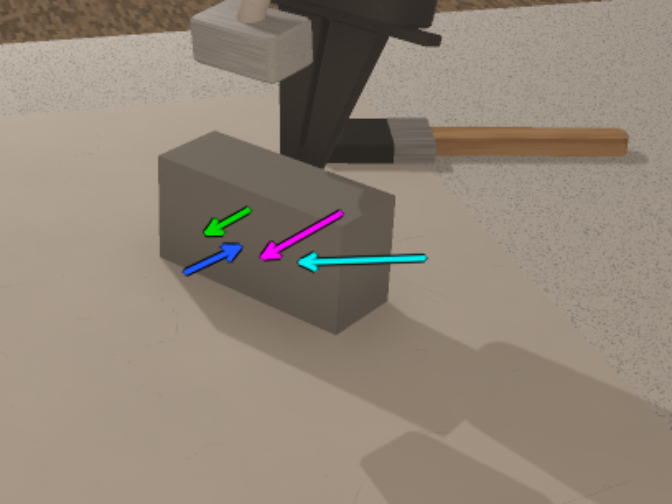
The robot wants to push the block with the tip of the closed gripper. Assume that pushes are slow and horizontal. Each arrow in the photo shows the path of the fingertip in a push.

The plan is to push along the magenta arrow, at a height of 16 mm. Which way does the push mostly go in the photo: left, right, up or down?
left

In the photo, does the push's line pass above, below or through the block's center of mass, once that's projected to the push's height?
Through it

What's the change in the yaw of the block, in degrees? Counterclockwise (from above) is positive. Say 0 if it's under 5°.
0
